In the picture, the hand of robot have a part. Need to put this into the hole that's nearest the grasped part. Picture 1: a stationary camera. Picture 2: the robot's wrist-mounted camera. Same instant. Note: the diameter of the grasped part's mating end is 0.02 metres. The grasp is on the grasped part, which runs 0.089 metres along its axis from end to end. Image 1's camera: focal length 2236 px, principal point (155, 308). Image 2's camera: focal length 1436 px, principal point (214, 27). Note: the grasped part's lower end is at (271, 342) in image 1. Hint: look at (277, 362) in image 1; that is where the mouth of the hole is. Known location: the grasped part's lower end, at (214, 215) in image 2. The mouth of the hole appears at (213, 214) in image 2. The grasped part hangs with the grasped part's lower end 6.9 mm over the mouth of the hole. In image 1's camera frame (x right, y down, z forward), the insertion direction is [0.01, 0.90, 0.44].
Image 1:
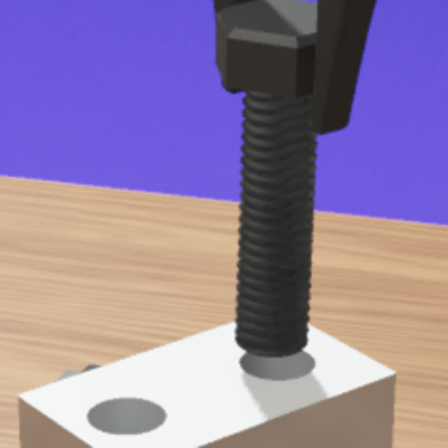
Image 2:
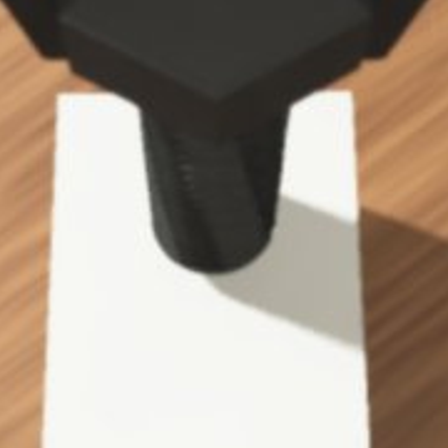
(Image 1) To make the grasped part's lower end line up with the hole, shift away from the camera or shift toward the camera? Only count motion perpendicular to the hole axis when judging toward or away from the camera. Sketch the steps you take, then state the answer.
Image 1: bottom at (271, 342), hole at (277, 362)
Image 2: bottom at (214, 215), hole at (213, 214)
Let g be the gap along the axis, d the offset away from image 1's camera, and s the offset to the right in image 1
s ≈ -1.8 mm
In image 1 it looks 5.4 mm out along the axis: 0.89 g + 0.46 d = 5.4
In image 2 it looks 0.1 mm across the axis (right is positive): -0.75 d + 0.66 s = 0.1
Solving: g = 7.0 mm, d = -1.7 mm
Answer: Away

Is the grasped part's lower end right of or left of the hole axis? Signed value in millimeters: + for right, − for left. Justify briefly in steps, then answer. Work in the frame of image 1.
Bottom at (271, 342), hole at (277, 362)
Gap along the axis ≈ 6.9 mm
Pushed straight in, it lands at (270, 365)
Its miss has a component of 6.7 px left
Scale that way ≈ 3.8 px/mm
Offset = 6.7 / 3.8 = 1.8 mm
Answer: -1.8

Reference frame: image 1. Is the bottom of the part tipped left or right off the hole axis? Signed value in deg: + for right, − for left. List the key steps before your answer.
Bottom at (271, 342)
50 mm back along its center line: (278, 164)
If it were straight, that would be at (274, 164)
The difference has a component of 3.9 px right
At about 3.97 px/mm, that's 3.9 / 3.97 = 1.0 mm
Its back end leans asin(1.0 / 50) = 1° that way, so its bottom points left
Answer: -1
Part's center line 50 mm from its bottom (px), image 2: (214, 86)
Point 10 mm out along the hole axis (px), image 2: (212, 194)
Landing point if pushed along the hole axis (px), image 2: (214, 228)

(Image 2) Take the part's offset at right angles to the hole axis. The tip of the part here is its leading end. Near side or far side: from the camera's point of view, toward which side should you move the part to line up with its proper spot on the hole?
Far side

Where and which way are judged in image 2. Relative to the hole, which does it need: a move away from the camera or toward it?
away

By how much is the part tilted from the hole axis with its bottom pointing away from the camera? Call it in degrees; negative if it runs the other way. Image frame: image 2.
-1
